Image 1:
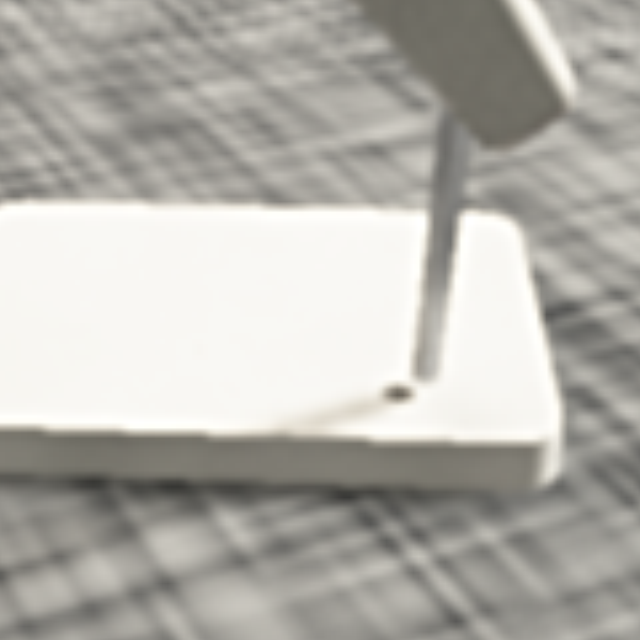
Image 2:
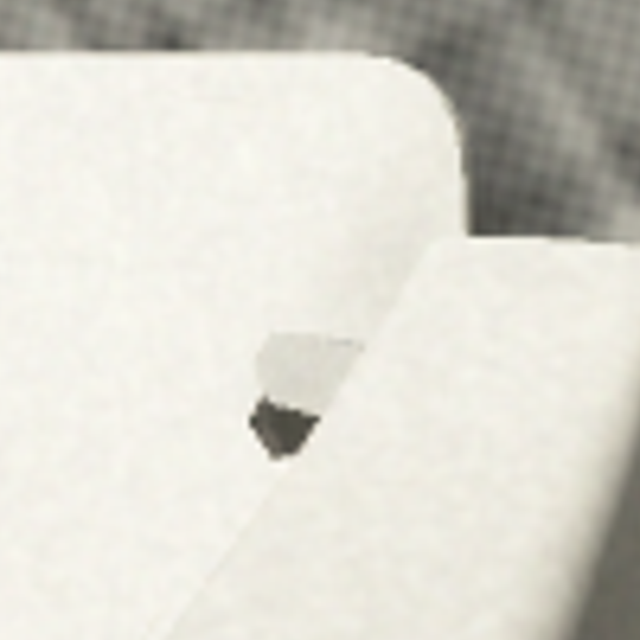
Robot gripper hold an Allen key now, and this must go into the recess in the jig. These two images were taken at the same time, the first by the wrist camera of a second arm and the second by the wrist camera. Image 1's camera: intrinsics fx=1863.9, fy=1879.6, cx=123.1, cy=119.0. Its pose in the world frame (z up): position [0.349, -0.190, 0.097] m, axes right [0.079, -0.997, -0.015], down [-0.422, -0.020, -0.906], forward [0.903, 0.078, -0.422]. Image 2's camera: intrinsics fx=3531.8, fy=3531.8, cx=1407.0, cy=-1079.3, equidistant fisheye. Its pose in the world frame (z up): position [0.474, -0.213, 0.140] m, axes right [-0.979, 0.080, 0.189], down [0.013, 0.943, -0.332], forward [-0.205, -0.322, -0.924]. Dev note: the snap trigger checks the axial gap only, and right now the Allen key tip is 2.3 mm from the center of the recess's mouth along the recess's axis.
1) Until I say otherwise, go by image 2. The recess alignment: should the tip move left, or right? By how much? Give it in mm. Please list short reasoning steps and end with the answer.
Tip at (289, 367), recess at (293, 422)
Gap along the axis ≈ 2.3 mm
Pushed straight in, it lands at (297, 363)
Its miss has a component of 2.1 px right
Scale that way ≈ 26.59 px/mm
Offset = 2.1 / 26.59 = 0.1 mm
Answer: Left, 0.1 mm
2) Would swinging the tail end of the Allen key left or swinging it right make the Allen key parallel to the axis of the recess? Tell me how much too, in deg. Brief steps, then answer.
Tip at (289, 367)
10 mm back along its center line: (362, 384)
If it were straight, that would be at (255, 387)
The difference has a component of 104.9 px right
At about 29.19 px/mm, that's 104.9 / 29.19 = 3.6 mm
Its tail end leans asin(3.6 / 10) = 21° that way, so its tip points left
Answer: Left, 21°
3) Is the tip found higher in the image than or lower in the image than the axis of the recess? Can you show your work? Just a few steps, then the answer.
Tip at (289, 367), recess at (293, 422)
Gap along the axis ≈ 2.3 mm
Pushed straight in, it lands at (297, 363)
Its miss has a component of 58.8 px up in the image
Scale that way ≈ 26.24 px/mm
Offset = 58.8 / 26.24 = 2.2 mm
Answer: Higher
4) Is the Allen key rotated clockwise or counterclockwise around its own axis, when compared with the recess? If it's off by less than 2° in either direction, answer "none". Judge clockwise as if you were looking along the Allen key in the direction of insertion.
Clockwise
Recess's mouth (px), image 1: (398, 393)
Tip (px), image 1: (424, 373)
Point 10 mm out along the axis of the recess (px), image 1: (403, 294)
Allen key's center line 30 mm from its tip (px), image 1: (454, 138)
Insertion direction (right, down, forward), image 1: [0.02, 0.91, 0.42]
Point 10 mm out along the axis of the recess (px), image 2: (260, 445)
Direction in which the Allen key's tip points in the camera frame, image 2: [-0.53, 0.32, 0.79]
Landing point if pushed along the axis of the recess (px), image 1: (423, 395)
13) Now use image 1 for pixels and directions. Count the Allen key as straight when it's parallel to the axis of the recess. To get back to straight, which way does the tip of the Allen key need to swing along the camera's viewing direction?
Toward the camera
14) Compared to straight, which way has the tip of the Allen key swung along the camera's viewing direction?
Away from the camera
